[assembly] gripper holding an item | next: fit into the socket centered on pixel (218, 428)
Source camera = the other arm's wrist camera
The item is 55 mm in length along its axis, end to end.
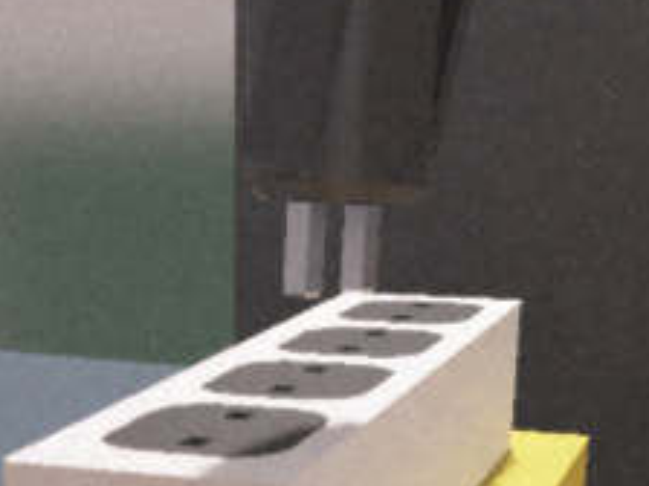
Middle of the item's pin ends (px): (331, 294)
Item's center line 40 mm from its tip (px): (345, 44)
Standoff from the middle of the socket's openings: 21 mm
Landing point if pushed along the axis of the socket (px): (328, 418)
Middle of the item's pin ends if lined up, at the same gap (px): (218, 301)
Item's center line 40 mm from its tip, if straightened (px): (337, 42)
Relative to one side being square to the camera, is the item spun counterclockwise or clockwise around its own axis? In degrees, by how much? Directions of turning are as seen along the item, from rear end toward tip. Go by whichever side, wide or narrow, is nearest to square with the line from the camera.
Clockwise, 25°
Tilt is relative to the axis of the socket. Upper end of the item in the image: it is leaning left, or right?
right
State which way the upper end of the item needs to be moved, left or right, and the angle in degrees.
Left, 2 degrees
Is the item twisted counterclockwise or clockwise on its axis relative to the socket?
Clockwise
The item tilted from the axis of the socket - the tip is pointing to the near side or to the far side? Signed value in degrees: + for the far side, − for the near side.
-5
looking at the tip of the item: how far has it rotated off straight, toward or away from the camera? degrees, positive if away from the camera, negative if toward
-5°
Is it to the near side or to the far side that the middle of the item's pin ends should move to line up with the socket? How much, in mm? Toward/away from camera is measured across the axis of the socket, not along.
Unclear from this view: somewhere between 12 mm to the near side and 2 mm to the near side. A closer look or another angle would help.
